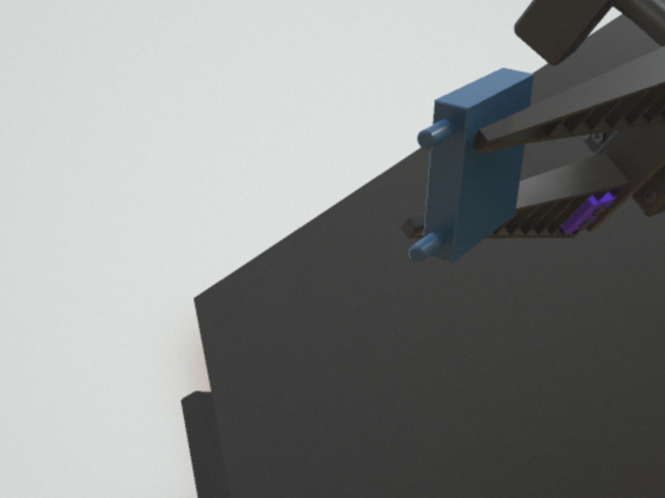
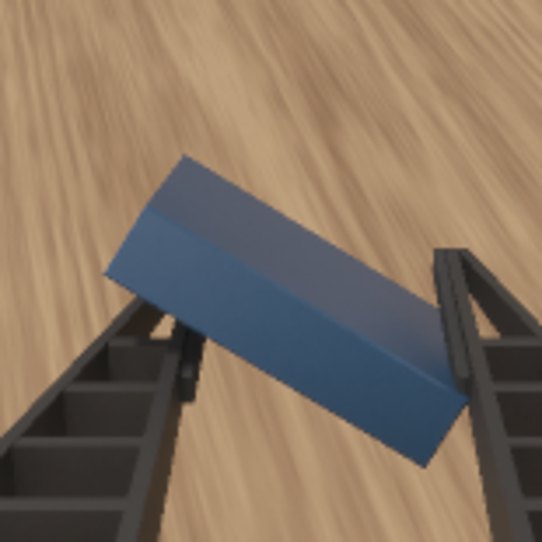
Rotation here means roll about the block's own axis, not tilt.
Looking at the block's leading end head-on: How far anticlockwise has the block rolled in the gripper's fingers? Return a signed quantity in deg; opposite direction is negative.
+32
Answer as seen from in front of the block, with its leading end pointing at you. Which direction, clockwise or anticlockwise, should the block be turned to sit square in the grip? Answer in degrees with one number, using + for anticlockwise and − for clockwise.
-32
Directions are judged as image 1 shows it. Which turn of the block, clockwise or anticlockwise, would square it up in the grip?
Clockwise
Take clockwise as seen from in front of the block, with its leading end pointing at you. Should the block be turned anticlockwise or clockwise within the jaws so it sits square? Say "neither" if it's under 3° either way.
Clockwise
